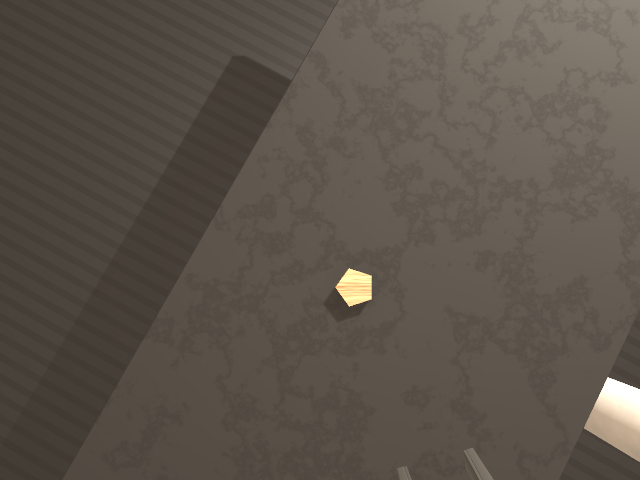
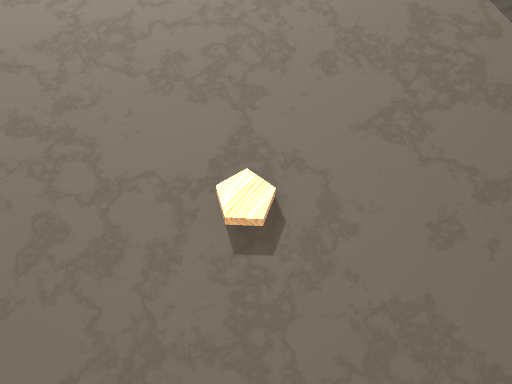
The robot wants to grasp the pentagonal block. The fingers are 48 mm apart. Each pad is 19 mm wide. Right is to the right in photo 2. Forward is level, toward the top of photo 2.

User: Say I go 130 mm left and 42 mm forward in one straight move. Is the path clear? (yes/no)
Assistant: yes
